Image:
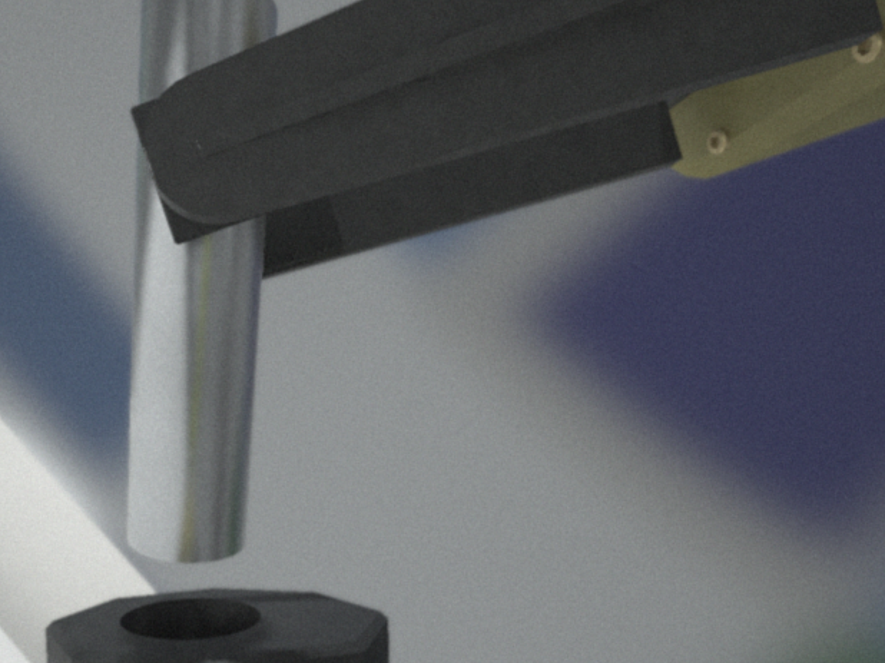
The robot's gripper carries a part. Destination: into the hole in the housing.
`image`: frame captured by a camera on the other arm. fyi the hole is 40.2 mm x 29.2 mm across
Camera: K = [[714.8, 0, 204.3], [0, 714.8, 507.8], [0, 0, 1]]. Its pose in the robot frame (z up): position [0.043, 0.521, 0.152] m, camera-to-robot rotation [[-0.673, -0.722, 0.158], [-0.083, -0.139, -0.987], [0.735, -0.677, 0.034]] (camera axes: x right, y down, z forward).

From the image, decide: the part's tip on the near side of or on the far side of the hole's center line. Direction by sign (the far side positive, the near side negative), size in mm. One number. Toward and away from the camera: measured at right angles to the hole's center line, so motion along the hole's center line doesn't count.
0.2

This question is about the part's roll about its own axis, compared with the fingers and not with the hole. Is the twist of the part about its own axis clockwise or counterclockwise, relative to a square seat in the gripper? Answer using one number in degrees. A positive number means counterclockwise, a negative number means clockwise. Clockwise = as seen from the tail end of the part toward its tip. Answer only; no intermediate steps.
0.3

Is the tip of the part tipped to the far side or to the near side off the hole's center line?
far side

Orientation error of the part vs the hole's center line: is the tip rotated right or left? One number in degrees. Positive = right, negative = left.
-4.2

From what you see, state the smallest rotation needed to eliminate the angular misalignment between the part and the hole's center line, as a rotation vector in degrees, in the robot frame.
[5, 5, -7]

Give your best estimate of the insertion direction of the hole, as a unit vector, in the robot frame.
[-0.73, -0.20, -0.65]

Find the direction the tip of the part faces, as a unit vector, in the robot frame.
[-0.64, -0.35, -0.69]

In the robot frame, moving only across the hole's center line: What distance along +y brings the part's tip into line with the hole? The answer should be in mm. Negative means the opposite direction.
0.1

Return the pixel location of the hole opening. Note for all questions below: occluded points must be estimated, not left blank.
(190, 616)

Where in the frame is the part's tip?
(186, 537)

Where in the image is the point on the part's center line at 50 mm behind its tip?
(197, 285)

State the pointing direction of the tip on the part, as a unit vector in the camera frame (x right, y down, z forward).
[-0.05, 0.97, 0.22]

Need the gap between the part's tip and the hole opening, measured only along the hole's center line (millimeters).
16.3 mm

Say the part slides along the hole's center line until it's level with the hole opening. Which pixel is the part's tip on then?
(189, 616)
